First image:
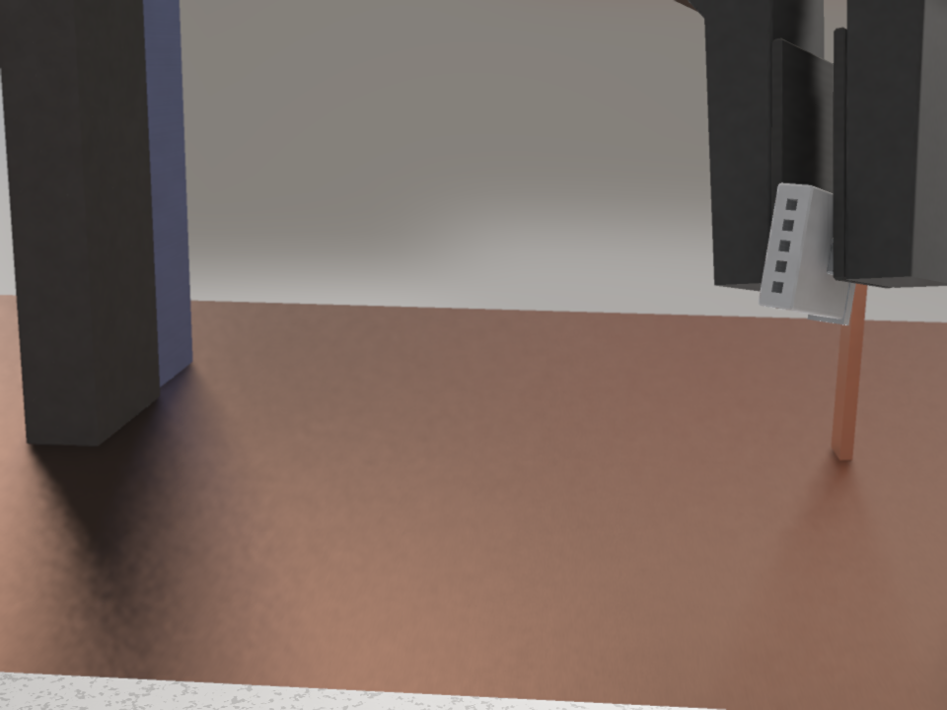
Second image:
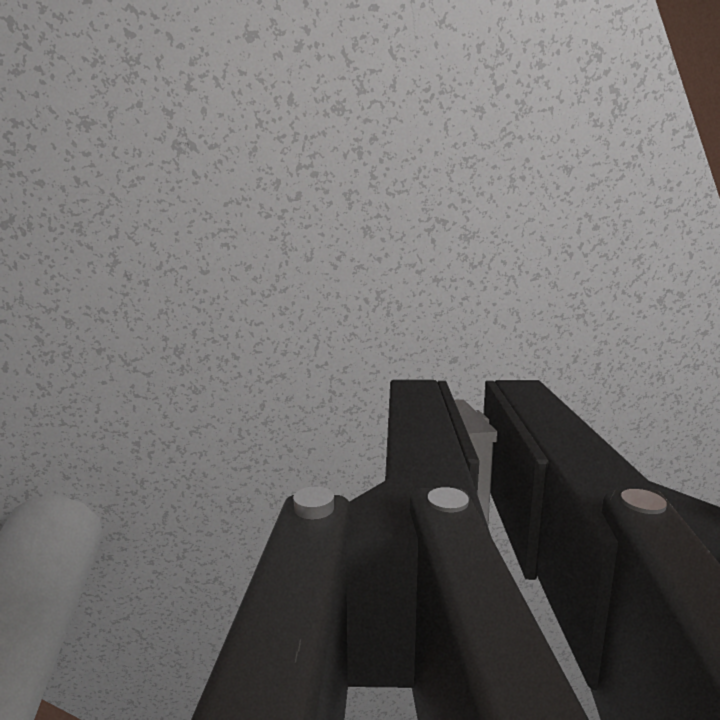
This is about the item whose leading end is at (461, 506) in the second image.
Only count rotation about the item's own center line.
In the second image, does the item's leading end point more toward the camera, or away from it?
Away
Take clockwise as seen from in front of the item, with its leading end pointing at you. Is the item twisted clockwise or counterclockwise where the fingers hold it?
Clockwise
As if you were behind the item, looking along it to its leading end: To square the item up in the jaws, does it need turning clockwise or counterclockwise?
Clockwise
